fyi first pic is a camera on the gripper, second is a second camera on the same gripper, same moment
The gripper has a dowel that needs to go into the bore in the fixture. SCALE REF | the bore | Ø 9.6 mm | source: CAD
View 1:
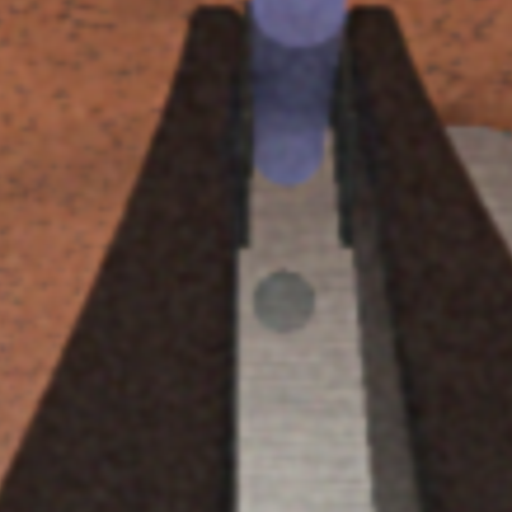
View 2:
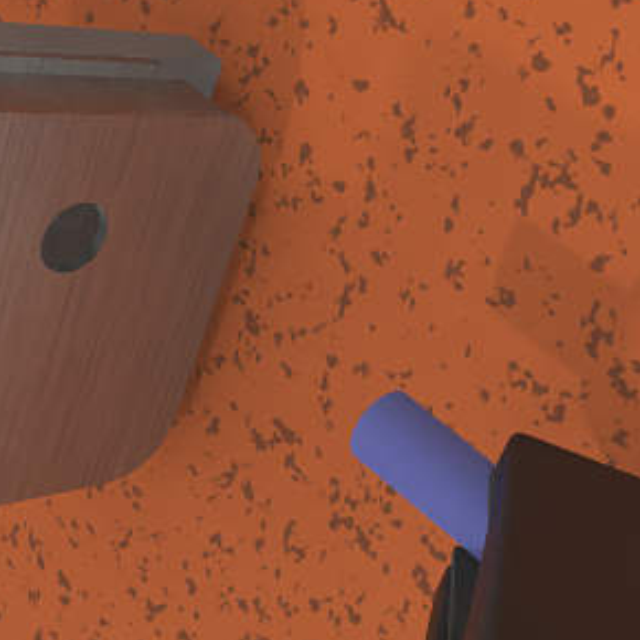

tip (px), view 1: x=287, y=150
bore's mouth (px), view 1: x=283, y=301
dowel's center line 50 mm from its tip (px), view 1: x=299, y=4
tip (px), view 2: x=380, y=424
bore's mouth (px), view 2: x=74, y=238
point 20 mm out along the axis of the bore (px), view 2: x=179, y=326
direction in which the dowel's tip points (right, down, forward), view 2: [-0.71, -0.58, 0.40]
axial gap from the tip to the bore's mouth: 0.0431 m
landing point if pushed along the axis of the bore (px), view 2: x=146, y=233
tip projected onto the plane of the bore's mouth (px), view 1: x=281, y=230
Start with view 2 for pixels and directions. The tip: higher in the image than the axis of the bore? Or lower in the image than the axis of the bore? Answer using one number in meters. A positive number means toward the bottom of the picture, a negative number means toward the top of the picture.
-0.0060
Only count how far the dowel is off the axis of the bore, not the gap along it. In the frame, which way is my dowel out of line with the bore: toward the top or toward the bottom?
top
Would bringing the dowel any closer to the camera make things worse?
No
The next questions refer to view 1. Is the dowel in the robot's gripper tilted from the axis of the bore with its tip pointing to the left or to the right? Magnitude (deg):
0°
